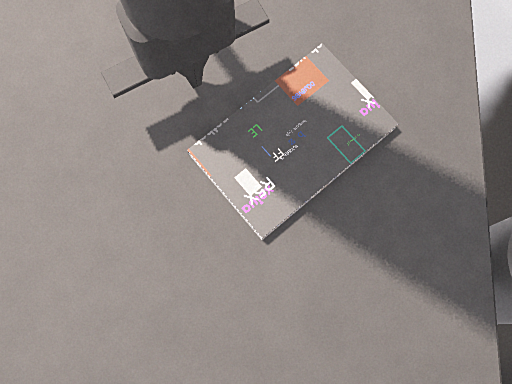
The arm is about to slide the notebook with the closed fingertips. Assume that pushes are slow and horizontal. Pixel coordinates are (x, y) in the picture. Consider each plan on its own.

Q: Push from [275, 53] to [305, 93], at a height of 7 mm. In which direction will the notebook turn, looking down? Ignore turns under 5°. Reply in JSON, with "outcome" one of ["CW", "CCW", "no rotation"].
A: {"outcome": "CW"}

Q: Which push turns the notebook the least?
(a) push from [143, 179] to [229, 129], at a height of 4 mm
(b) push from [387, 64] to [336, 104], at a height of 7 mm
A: (b)

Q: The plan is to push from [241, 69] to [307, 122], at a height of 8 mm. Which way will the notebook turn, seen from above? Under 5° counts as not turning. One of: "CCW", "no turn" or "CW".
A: CW

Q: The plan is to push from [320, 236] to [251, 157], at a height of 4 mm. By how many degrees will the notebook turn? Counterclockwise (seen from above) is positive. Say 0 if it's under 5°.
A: -32

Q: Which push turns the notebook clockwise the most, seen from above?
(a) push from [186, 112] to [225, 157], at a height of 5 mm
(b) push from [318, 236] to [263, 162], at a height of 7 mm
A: (b)

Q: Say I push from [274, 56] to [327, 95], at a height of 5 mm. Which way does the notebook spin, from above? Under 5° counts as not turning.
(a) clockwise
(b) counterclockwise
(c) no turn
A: a

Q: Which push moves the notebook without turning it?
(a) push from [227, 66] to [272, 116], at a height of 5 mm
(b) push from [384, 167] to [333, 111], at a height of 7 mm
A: (a)
